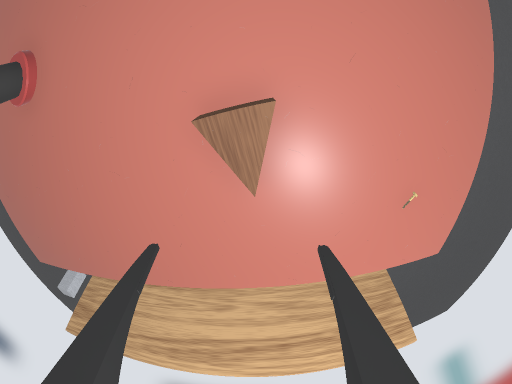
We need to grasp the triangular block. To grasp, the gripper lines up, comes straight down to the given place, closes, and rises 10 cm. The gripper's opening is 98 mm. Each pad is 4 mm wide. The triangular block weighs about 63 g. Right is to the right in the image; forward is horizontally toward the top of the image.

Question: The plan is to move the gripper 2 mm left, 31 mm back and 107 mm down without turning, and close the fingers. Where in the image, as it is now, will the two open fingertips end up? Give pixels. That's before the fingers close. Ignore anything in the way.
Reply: [199, 196] and [288, 195]

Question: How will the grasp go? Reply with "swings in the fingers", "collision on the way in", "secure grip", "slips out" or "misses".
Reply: misses

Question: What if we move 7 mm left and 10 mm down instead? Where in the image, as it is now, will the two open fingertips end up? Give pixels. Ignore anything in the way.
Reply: [155, 234] and [304, 236]

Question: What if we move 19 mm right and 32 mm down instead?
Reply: [197, 215] and [331, 214]

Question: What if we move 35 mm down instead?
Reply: [174, 212] and [306, 212]

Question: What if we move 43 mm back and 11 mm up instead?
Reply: [172, 296] and [308, 299]
